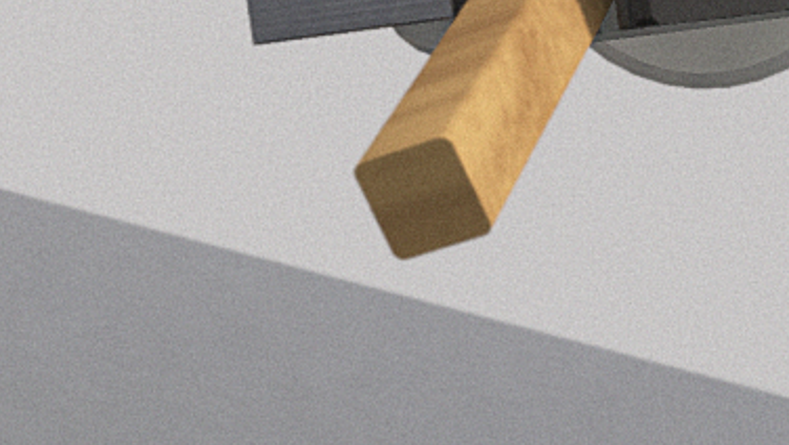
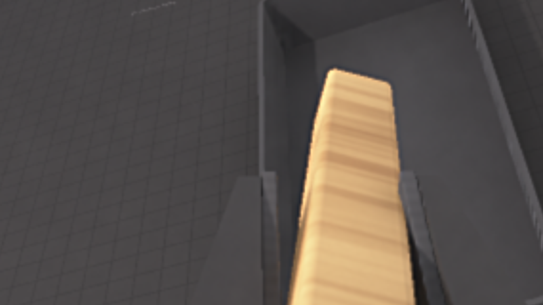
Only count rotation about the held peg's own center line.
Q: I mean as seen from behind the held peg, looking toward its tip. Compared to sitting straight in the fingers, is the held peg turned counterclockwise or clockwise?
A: clockwise
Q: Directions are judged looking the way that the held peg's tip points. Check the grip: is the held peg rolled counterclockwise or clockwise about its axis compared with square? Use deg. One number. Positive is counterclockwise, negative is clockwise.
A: -14
